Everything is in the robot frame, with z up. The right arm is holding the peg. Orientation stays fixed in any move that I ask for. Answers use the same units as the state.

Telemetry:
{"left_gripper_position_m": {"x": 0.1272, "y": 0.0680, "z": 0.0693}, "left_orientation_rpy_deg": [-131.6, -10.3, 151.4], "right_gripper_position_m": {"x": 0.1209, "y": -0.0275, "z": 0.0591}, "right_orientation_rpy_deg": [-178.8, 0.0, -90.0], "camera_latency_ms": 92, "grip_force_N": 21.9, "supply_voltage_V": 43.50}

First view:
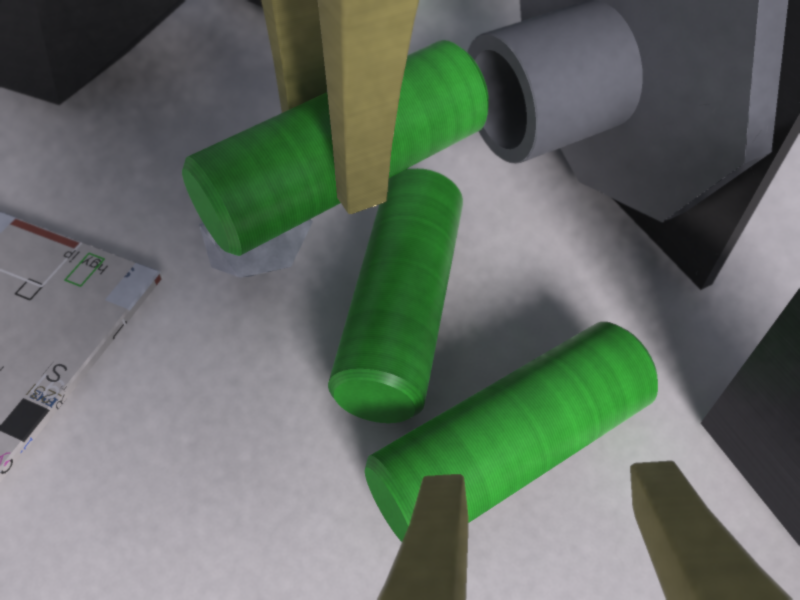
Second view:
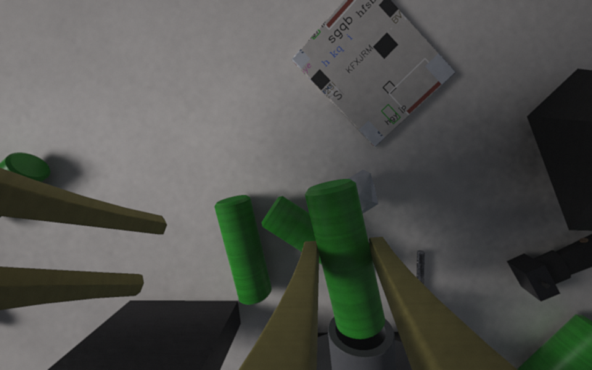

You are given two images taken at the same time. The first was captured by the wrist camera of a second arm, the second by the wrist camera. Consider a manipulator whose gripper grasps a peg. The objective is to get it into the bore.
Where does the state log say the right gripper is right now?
{"x": 0.1209, "y": -0.0275, "z": 0.0591}
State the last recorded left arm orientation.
[-131.6, -10.3, 151.4]
